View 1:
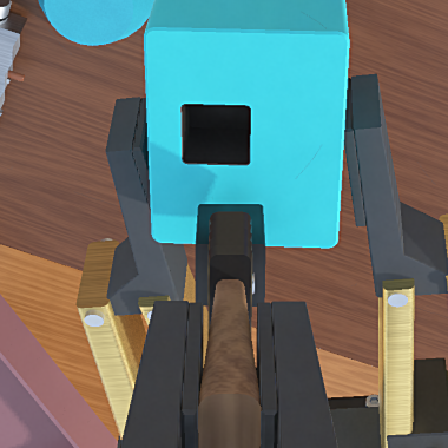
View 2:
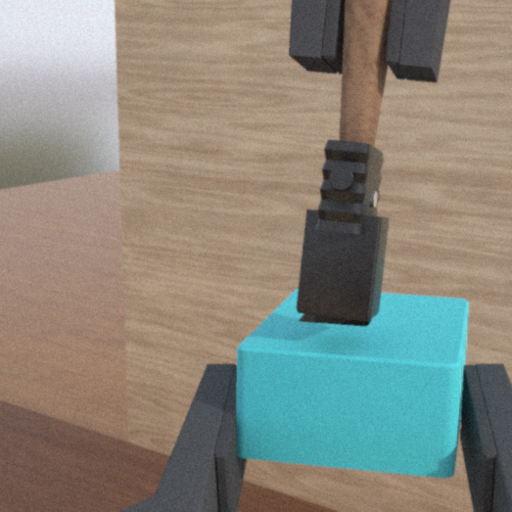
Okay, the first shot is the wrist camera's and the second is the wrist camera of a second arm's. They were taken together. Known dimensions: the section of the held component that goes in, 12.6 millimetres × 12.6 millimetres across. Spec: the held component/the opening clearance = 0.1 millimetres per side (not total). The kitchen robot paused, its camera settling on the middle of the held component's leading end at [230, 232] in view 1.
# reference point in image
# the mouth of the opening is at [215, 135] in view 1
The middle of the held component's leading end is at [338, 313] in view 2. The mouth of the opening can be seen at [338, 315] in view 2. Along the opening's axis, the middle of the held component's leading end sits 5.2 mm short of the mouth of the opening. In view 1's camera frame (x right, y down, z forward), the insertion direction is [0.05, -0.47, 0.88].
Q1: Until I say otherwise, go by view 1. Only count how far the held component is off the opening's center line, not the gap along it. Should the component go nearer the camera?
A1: Yes
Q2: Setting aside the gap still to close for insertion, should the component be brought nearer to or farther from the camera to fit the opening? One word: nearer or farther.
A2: nearer
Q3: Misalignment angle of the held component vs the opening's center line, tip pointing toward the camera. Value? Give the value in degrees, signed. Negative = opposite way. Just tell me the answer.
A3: -8
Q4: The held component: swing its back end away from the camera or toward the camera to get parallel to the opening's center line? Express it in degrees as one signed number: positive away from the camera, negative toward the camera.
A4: 8
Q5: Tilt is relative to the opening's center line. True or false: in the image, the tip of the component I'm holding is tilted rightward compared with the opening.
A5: False
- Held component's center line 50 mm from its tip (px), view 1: [229, 381]
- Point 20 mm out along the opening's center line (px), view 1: [208, 191]
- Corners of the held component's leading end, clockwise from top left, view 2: [296, 312], [311, 305], [377, 314], [368, 321]
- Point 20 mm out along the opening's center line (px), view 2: [342, 212]
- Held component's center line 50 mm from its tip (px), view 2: [370, 21]
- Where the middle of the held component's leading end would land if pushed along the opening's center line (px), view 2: [337, 343]
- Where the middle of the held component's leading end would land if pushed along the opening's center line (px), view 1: [231, 217]
